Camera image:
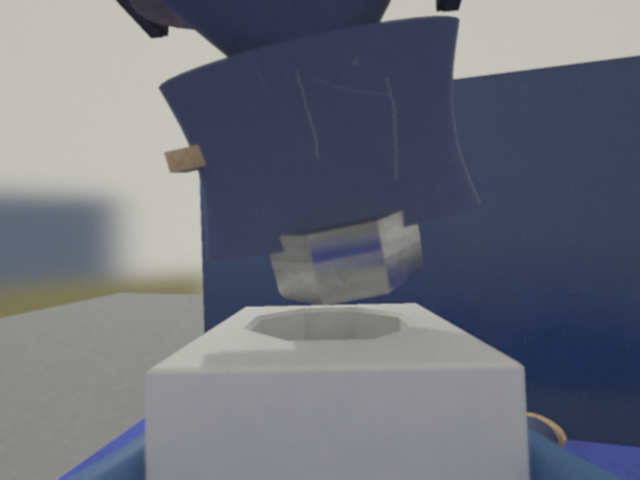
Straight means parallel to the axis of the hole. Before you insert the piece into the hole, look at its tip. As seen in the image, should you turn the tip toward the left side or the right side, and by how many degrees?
The left side, 9.6 degrees
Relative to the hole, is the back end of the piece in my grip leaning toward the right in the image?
No
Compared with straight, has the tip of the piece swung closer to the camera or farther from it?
farther
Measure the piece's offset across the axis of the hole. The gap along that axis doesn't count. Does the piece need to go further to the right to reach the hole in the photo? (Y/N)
N
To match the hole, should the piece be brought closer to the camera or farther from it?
Farther
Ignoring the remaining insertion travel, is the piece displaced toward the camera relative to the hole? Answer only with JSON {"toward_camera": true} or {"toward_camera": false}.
{"toward_camera": true}
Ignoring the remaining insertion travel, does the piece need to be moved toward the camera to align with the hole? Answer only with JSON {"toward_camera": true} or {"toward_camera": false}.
{"toward_camera": false}
